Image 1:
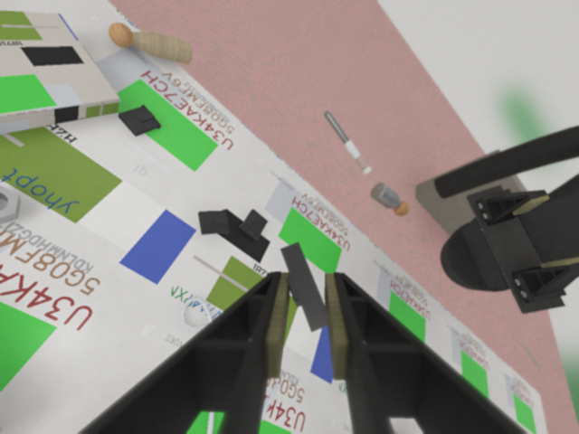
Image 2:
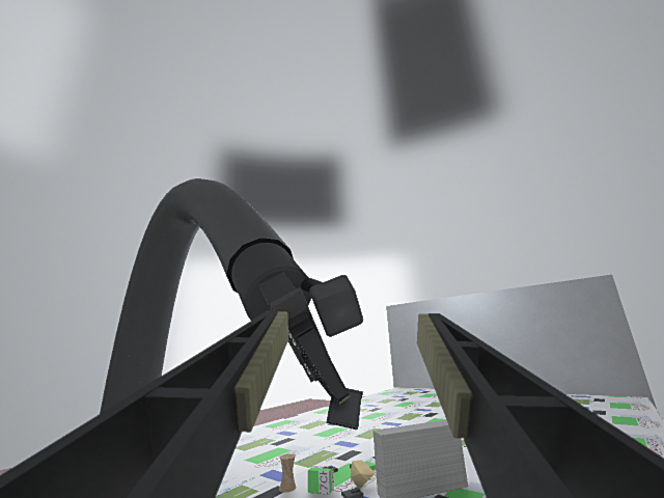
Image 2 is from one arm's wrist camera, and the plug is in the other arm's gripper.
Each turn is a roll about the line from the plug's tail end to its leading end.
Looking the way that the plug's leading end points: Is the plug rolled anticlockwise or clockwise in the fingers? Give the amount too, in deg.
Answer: 22.6° anticlockwise
